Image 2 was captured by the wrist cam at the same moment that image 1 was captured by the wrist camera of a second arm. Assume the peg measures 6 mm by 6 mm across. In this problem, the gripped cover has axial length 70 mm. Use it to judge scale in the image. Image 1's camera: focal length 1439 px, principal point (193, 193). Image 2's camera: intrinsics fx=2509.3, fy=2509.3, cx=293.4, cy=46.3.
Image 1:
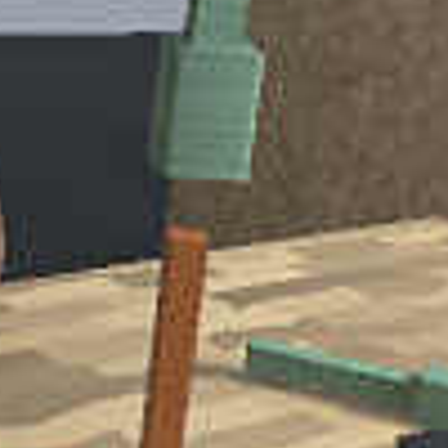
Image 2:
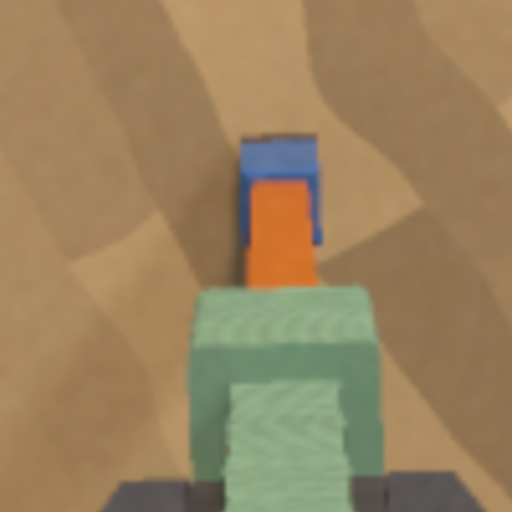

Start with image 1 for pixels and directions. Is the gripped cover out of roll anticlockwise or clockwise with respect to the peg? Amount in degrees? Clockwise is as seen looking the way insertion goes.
0°

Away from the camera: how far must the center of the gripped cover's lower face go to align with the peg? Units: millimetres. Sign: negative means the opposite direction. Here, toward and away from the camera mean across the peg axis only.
0.0
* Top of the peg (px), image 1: (187, 235)
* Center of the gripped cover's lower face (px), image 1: (196, 168)
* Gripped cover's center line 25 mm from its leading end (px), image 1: (216, 11)
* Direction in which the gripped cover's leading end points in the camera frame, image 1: [-0.12, 0.96, 0.26]
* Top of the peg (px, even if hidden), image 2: (284, 341)
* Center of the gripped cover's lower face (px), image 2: (284, 372)
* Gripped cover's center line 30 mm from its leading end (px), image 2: (287, 478)
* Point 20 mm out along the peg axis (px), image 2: (285, 400)
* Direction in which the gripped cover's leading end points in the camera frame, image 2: [-0.01, -0.11, 0.99]
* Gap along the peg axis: 11.0 mm
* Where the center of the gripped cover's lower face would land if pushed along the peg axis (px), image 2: (284, 341)
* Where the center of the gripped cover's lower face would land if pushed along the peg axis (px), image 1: (187, 235)
